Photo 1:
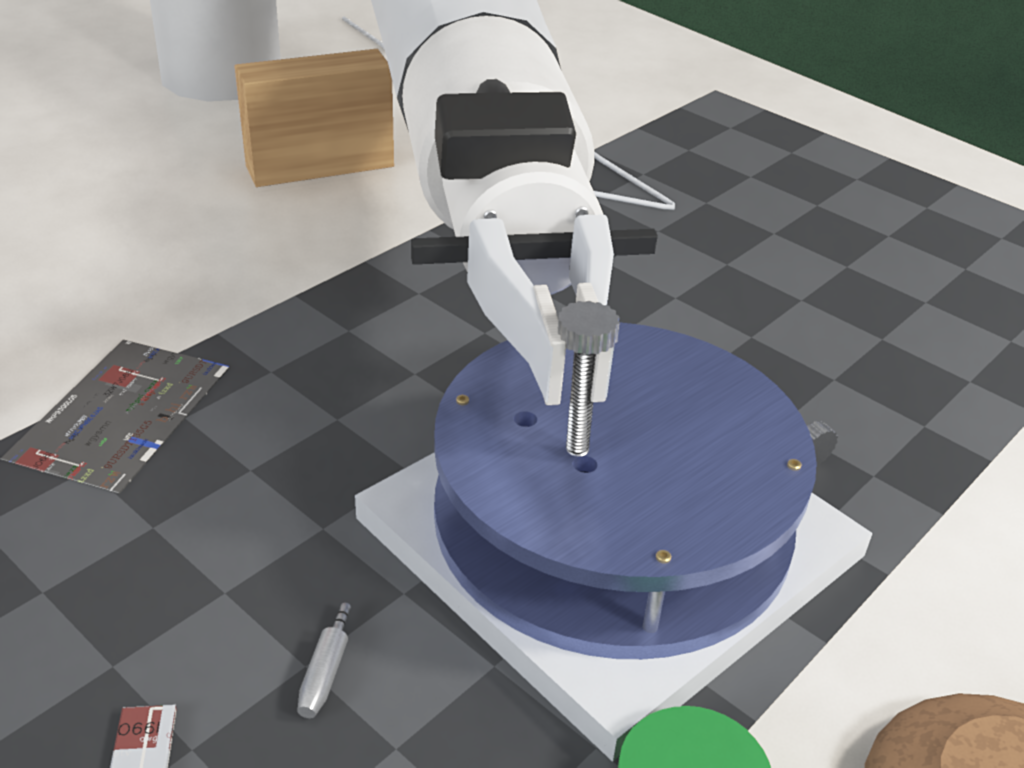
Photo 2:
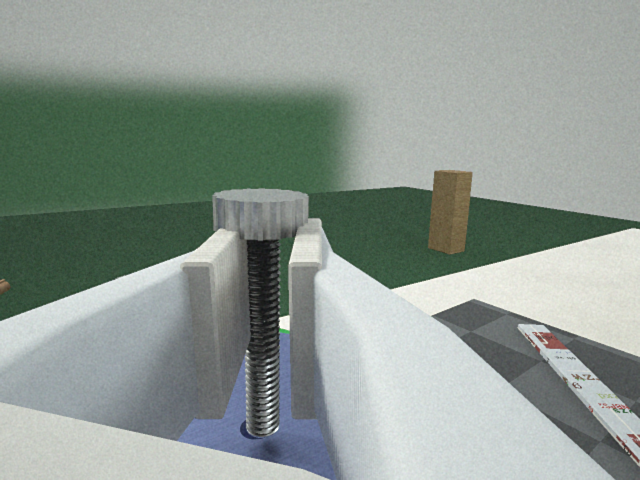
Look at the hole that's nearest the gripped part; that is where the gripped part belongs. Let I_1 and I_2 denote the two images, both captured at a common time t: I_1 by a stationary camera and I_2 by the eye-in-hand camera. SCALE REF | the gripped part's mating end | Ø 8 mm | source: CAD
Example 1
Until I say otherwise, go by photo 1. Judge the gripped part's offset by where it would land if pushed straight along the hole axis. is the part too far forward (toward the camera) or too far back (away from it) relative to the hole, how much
too far back, 3.3 mm

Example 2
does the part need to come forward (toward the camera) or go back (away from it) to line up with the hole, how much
forward, 3.3 mm

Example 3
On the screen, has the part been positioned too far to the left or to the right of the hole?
It has been positioned too far to the left.

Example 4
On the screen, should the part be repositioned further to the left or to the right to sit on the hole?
It should be repositioned further to the right.

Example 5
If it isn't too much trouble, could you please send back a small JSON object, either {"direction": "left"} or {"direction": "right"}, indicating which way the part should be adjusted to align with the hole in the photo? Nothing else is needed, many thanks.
{"direction": "right"}
